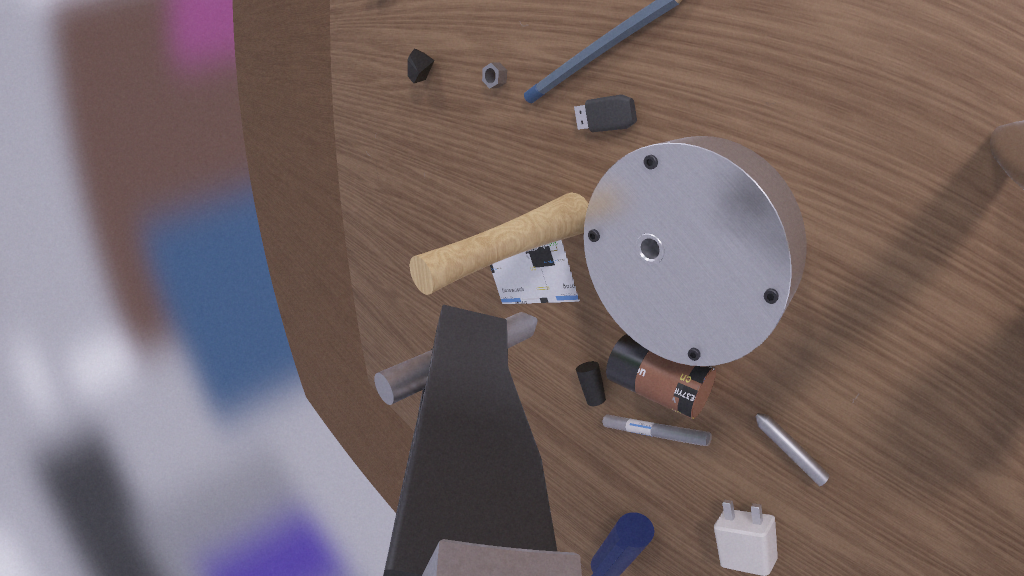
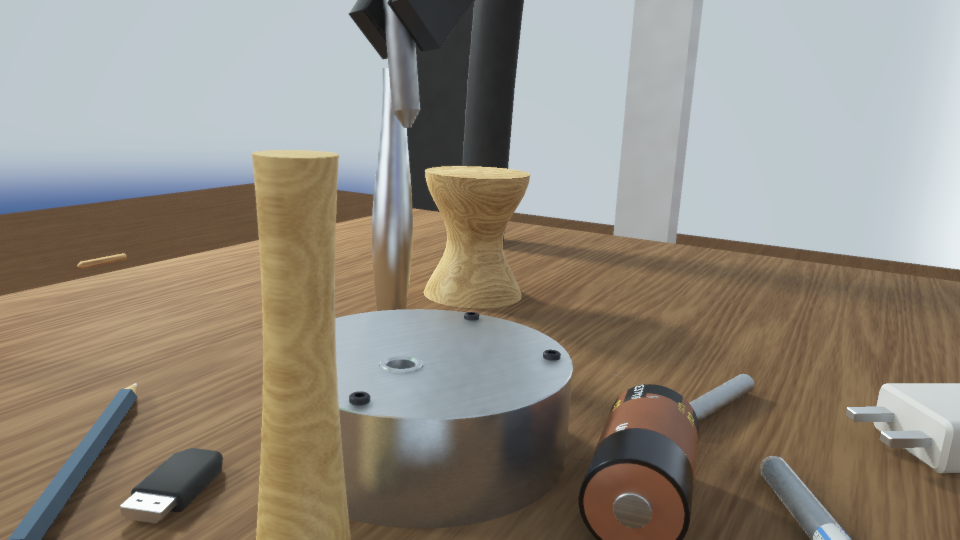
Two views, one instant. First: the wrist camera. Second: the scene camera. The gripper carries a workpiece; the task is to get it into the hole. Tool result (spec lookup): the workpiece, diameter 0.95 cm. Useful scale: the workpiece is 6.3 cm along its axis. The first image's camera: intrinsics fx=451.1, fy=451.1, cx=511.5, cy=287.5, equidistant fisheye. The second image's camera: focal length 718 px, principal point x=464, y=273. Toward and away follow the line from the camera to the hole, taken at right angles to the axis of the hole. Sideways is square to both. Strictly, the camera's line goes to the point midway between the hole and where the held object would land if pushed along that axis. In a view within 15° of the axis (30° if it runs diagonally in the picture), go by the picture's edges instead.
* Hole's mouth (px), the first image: x=649, y=249
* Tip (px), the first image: x=534, y=320
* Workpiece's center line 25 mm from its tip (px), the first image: x=484, y=343
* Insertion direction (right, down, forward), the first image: [0.71, -0.35, 0.61]
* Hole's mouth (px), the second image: x=401, y=362
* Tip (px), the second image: x=407, y=127
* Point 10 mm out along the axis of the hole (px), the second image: x=401, y=336
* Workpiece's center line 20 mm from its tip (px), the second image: x=402, y=66
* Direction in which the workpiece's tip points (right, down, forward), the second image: [0.06, 0.98, 0.17]
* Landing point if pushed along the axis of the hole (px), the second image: x=403, y=361
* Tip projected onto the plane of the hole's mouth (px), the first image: x=650, y=250
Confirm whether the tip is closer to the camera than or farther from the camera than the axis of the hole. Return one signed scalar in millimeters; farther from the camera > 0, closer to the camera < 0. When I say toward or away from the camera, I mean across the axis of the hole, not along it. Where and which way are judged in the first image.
-0.3
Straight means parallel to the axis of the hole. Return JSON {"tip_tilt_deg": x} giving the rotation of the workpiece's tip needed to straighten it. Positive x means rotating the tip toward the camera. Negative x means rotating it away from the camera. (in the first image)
{"tip_tilt_deg": 6.3}
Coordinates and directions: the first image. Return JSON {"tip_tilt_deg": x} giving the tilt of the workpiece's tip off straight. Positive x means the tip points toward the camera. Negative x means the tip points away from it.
{"tip_tilt_deg": -6.3}
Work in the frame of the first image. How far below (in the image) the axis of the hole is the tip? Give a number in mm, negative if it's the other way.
+0.9
